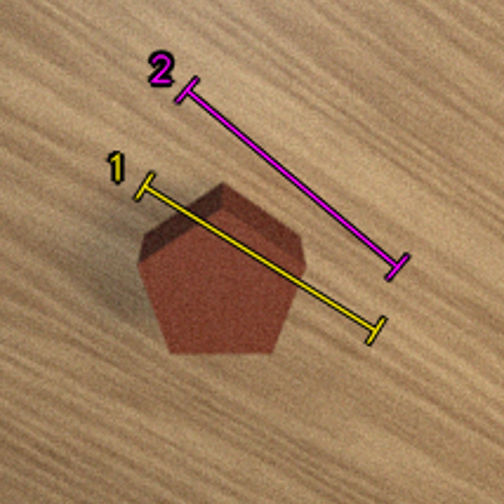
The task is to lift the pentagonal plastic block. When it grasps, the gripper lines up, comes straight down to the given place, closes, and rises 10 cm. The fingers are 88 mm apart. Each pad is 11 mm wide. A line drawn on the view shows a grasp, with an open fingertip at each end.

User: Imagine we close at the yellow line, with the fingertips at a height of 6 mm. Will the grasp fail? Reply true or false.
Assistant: false
